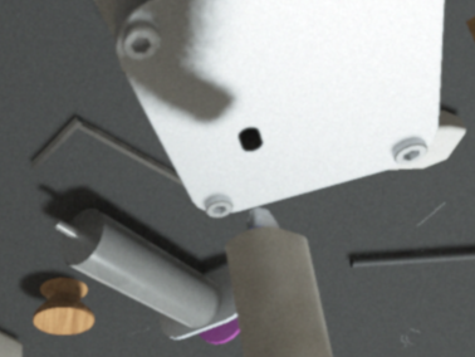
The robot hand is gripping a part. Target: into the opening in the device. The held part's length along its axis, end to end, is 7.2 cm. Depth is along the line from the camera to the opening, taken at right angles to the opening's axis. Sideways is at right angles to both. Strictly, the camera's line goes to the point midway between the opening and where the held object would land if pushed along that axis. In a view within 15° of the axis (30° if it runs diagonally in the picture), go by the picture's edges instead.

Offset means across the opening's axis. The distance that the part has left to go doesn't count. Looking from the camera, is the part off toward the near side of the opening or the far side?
Near side

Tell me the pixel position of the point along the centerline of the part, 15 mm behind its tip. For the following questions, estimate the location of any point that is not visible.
[273, 284]

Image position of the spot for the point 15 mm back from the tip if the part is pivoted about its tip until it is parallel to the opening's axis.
[271, 279]

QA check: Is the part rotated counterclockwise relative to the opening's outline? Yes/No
Yes

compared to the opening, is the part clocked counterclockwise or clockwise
counterclockwise

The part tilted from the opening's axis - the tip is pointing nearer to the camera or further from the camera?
nearer

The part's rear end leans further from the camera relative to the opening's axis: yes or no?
yes

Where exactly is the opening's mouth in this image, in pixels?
[250, 139]

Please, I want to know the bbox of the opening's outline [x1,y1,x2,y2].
[237, 126, 263, 152]

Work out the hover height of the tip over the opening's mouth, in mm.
21.0

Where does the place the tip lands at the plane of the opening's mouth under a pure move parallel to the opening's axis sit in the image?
[244, 129]
